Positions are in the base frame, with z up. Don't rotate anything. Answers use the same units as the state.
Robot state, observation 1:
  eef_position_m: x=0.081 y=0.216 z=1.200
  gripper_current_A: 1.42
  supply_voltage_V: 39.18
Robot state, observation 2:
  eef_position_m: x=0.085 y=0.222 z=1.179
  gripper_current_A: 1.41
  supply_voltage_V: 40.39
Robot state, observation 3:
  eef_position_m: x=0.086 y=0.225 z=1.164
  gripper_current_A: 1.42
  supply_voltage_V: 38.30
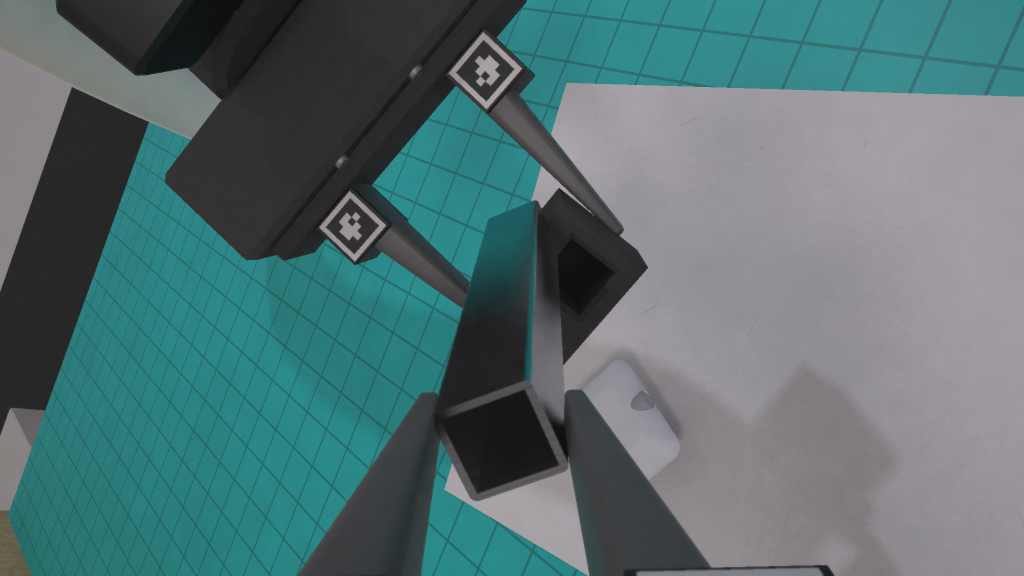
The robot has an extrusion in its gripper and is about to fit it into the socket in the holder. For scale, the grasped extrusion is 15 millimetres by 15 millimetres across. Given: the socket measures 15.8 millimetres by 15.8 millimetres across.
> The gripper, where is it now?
x=0.086 y=0.225 z=1.164
